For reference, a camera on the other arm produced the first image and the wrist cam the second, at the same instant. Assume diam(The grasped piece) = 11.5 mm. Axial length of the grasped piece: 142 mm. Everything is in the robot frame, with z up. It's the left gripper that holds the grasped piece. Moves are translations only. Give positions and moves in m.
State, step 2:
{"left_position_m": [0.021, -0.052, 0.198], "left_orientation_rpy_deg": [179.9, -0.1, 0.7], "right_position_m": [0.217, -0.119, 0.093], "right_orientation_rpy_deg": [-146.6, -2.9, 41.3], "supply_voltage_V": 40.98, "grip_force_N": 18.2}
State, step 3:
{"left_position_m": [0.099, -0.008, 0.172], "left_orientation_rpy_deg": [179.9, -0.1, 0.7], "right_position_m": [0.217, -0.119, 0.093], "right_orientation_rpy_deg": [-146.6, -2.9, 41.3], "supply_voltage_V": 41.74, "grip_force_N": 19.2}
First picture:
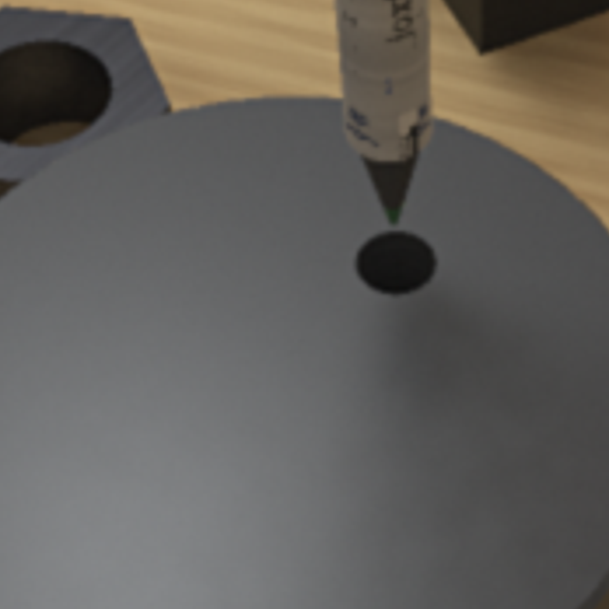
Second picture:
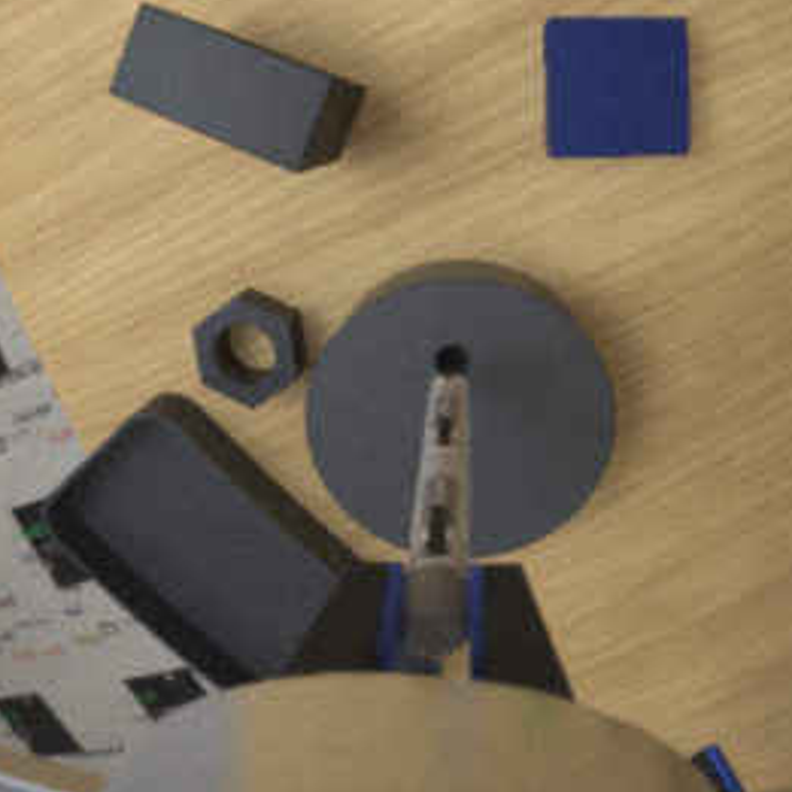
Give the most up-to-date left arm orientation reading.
[179.9, -0.1, 0.7]
